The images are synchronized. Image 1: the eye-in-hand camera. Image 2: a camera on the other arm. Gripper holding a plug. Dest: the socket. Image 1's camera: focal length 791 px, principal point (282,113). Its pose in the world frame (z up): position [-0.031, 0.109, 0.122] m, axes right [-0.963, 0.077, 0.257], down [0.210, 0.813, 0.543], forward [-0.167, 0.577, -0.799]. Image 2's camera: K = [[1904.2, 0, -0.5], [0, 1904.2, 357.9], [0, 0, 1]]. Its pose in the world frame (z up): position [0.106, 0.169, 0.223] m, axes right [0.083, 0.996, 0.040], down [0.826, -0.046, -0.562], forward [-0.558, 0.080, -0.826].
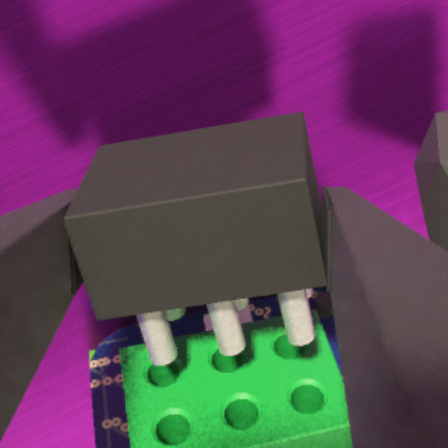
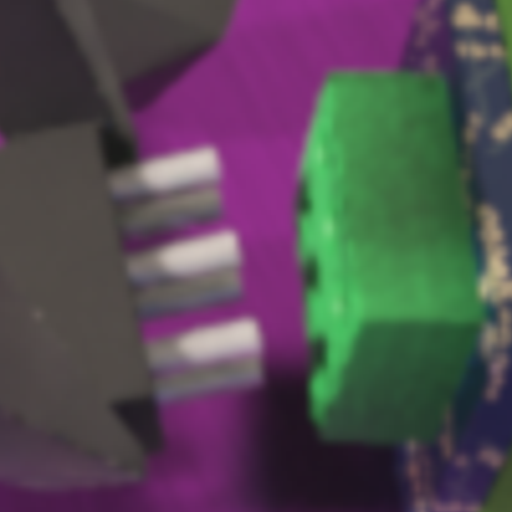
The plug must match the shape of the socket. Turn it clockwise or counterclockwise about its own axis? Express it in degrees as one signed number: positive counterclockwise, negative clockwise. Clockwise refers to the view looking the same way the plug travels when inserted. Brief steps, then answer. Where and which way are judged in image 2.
Across its leading end, its midline runs from (215,173) to (261,364)
Matched to the socket, that would run from (216,186) to (259,353)
So it's rolled about 14° clockwise
=> 14

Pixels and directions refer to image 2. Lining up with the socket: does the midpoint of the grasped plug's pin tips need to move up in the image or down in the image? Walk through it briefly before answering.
Leading end at (237,267), socket at (322,255)
Gap along the axis ≈ 10.0 mm
Pushed straight in, it lands at (314,269)
Its miss has a component of 13.9 px down in the image
Scale that way ≈ 7.81 px/mm
Offset = 13.9 / 7.81 = 1.8 mm
=> Up

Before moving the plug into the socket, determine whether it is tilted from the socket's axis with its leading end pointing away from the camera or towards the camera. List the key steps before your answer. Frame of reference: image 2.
If it were straight, the plug would be seen about 81° from end-on
It's seen about 87° from end-on
Its tail end leans 87 - 81 = 6° away from the camera, so its leading end points towards the camera
=> Towards

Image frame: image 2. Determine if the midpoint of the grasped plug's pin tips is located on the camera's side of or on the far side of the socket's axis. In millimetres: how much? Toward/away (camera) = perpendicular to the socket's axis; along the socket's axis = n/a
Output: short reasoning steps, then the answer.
Image 2: leading end at (237,267), socket at (322,255)
Image 1: leading end at (234,323), socket at (234,382)
Let g be the gap along the axis, d the offset away from image 2's camera, and s the offset downward in image 2
s ≈ 1.8 mm
In image 2 it looks 10.7 mm out along the axis: 0.98 g + 0.2 d = 10.7
In image 1 it looks 9.9 mm out along the axis: 0.6 g + 0.71 d + 0.37 s = 9.9
Solving: g = 10.0 mm, d = 4.6 mm
=> Far side, 4.6 mm

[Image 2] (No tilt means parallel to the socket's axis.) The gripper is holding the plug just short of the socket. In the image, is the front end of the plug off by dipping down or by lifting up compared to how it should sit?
up

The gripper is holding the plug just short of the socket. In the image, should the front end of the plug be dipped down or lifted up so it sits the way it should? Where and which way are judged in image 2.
down
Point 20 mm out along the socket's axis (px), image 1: (230,306)
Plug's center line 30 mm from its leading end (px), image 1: (196,177)
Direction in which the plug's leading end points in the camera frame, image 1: [0.18, 0.90, 0.39]
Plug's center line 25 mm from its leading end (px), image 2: (49,309)
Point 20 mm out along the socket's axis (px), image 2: (165,251)
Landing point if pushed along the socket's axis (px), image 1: (236,360)
